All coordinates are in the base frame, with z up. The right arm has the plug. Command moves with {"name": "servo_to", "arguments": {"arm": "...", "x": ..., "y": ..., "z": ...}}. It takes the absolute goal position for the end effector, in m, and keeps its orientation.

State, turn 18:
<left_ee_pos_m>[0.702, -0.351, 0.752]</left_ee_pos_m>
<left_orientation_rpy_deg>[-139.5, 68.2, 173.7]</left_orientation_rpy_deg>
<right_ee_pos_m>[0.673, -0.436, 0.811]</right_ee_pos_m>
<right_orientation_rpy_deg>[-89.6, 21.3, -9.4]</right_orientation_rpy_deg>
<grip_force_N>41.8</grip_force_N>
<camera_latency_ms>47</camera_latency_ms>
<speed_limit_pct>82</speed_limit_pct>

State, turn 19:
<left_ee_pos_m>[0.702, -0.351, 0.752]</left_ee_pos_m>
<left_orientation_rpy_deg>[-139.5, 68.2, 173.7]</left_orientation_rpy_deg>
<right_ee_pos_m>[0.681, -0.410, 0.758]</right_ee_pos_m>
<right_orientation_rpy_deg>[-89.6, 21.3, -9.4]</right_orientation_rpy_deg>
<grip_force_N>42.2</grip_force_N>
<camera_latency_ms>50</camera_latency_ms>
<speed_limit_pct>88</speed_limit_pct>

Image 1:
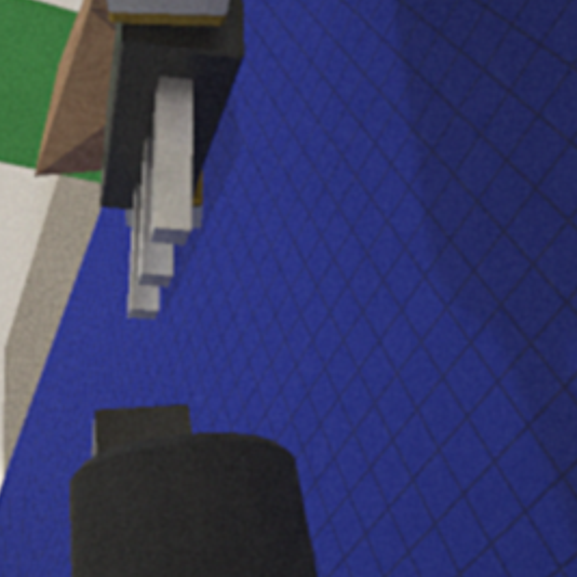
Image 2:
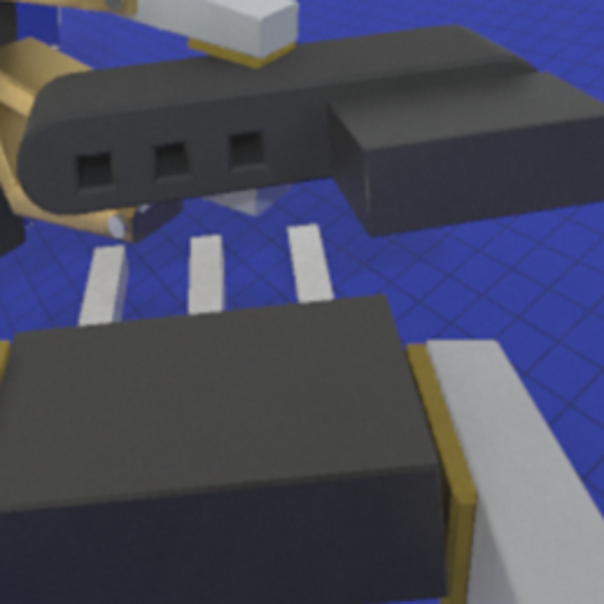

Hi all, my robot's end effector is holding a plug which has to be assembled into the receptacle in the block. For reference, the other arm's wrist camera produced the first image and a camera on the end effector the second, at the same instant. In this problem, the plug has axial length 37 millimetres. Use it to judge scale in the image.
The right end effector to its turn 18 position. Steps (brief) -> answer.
Now at [0.681, -0.410, 0.758]
Move by [-0.008, -0.026, 0.053]
x: 0.681 - 0.008 = 0.673
y: -0.410 - 0.026 = -0.436
z: 0.758 + 0.053 = 0.811
So: {"name": "servo_to", "arguments": {"arm": "right", "x": 0.673, "y": -0.436, "z": 0.811}}
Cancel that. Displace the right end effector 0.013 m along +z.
{"name": "servo_to", "arguments": {"arm": "right", "x": 0.681, "y": -0.410, "z": 0.771}}
